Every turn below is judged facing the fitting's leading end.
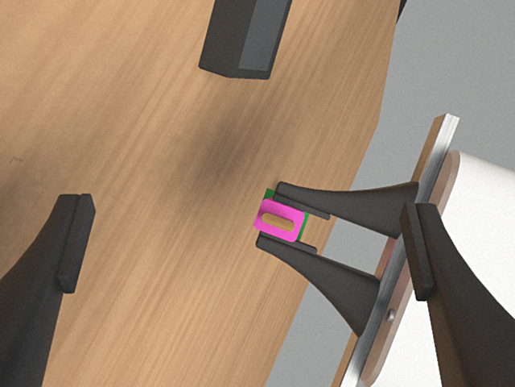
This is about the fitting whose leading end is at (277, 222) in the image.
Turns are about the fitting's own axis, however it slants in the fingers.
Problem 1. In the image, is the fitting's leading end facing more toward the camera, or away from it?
toward
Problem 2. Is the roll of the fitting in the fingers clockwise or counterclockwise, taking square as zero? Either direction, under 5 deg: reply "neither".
neither
